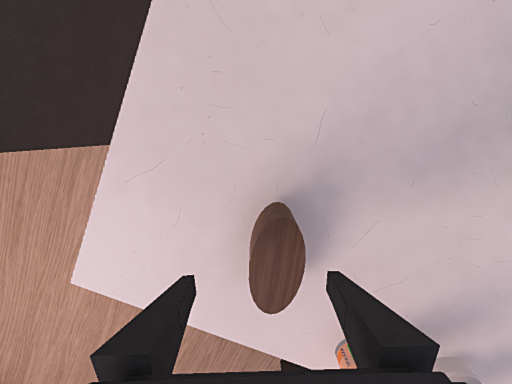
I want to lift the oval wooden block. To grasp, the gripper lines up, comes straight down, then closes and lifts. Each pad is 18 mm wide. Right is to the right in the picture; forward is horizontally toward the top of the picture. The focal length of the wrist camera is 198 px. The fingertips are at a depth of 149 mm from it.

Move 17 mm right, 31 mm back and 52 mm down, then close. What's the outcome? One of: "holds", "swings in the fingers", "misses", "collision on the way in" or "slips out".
holds

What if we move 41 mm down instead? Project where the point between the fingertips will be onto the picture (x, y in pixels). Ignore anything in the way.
(259, 251)

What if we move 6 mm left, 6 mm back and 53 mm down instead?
(253, 249)

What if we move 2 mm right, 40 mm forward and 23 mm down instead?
(263, 221)

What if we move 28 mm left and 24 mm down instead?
(227, 262)

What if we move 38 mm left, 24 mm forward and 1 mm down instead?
(208, 254)

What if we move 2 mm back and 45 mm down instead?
(259, 250)

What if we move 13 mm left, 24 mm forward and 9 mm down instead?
(243, 247)
